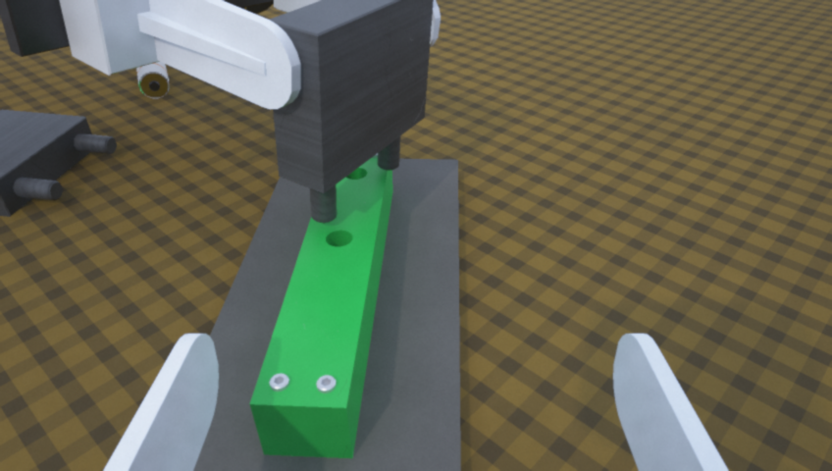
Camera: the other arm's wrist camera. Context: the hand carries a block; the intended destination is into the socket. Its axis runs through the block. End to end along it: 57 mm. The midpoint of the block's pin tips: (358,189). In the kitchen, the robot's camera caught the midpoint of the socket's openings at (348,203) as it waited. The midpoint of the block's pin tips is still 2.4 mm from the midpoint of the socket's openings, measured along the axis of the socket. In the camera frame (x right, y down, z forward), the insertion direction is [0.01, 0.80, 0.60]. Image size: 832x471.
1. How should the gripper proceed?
Swing the block's top 4 degrees to the left, pivoting on its lower end. Twist it 27 degrees anticlockwise, as seen from its top. Shift the block 3 mm to the left and 4 mm nearer to the camera. Then push it straight in.

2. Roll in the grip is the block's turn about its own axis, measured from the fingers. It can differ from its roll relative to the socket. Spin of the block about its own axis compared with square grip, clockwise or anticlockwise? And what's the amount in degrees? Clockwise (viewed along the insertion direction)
Anticlockwise, 6 degrees
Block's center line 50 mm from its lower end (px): (358,27)
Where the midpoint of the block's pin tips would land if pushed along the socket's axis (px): (358,196)
